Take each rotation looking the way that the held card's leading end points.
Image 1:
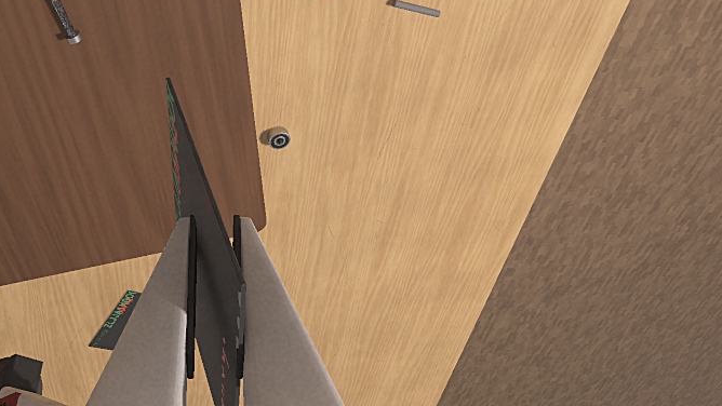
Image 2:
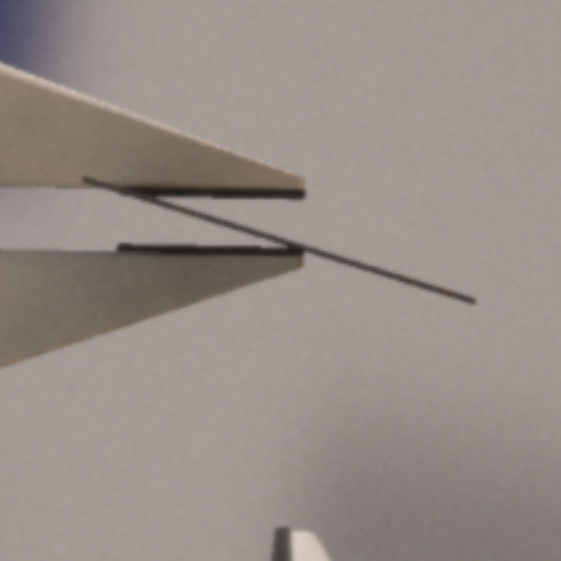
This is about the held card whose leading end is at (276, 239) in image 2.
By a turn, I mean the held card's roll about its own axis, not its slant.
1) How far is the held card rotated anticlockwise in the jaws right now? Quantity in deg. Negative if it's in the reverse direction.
16.4
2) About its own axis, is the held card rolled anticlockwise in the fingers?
Yes
